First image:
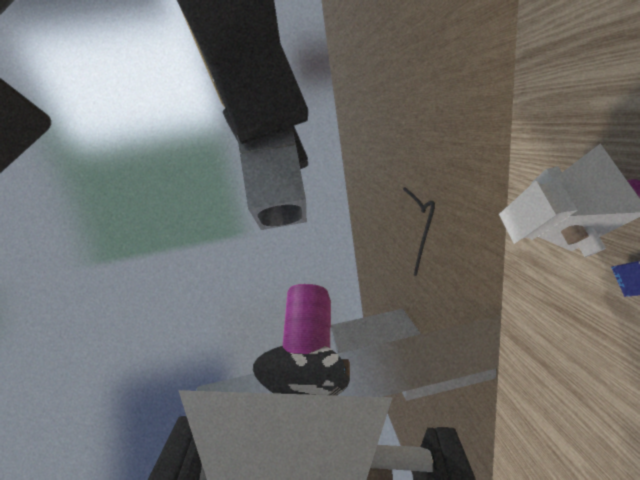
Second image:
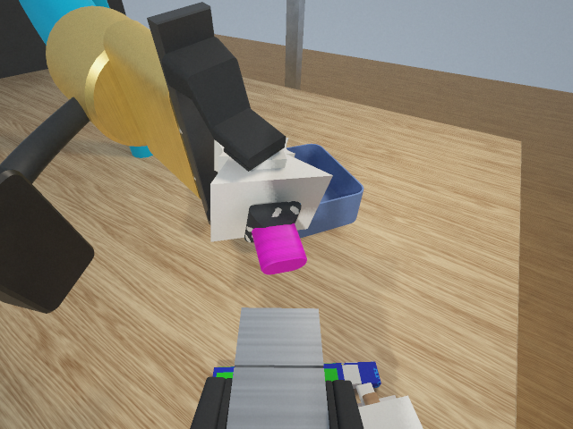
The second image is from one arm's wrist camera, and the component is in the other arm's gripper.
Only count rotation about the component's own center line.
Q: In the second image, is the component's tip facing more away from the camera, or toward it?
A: toward
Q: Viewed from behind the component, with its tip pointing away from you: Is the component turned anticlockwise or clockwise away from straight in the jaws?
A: anticlockwise
